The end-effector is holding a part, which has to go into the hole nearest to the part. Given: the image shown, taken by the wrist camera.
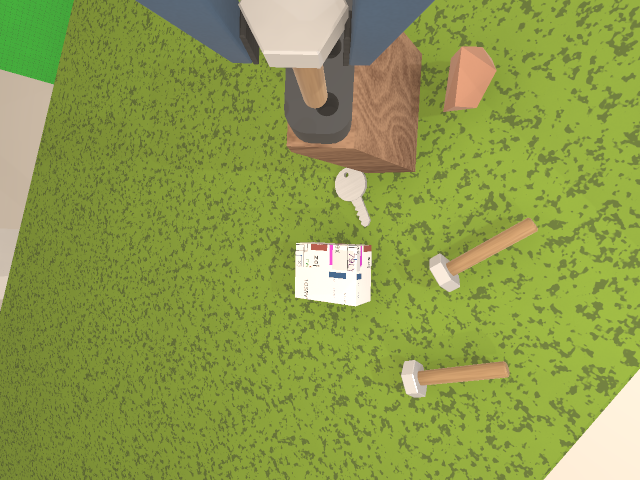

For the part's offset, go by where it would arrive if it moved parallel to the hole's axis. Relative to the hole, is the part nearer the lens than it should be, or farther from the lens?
Nearer

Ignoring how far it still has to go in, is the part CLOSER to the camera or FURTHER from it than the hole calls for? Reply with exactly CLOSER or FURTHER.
CLOSER

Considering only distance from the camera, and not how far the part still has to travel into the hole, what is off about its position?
It is too close to the camera

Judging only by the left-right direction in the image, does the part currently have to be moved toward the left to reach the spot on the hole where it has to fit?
No
